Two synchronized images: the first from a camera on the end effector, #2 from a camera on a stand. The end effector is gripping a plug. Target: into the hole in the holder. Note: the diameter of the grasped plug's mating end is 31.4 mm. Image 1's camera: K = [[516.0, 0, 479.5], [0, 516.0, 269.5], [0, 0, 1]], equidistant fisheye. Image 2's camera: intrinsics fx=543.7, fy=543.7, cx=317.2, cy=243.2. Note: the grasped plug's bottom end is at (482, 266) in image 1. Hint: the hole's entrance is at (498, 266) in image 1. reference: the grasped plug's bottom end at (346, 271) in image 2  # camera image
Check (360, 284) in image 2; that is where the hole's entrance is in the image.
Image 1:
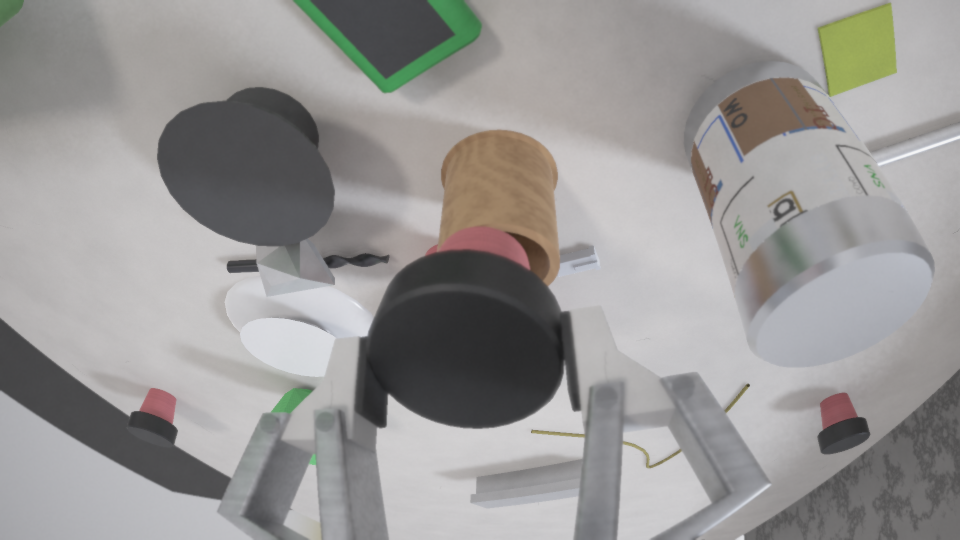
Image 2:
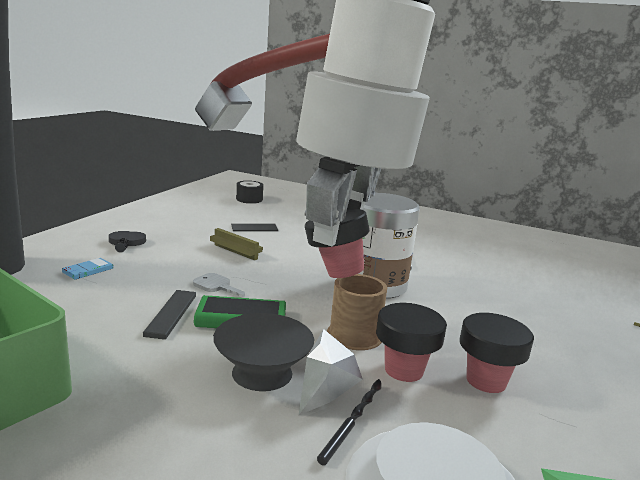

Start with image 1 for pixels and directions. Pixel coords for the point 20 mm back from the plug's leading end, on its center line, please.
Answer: (473, 311)

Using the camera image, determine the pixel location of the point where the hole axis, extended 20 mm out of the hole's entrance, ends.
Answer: (497, 321)

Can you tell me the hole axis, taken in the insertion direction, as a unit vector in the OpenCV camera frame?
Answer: [0.03, -0.78, 0.62]

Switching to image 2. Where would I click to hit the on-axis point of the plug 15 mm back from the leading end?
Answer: (342, 251)

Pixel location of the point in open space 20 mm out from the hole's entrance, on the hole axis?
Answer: (364, 259)

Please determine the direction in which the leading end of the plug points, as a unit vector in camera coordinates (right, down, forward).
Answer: [0.21, 0.94, 0.25]

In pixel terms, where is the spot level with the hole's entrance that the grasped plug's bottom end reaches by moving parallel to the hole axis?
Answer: (345, 282)

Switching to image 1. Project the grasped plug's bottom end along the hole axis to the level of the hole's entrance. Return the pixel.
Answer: (483, 243)

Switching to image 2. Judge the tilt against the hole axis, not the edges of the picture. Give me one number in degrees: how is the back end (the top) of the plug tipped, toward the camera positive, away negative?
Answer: -4°

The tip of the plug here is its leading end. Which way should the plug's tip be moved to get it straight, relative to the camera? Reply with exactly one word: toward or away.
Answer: away

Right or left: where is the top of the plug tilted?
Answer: left

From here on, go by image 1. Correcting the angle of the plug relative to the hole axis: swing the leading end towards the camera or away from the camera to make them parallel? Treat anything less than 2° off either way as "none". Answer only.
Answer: towards

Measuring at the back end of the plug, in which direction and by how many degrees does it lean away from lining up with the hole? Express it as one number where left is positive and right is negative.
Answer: +5°
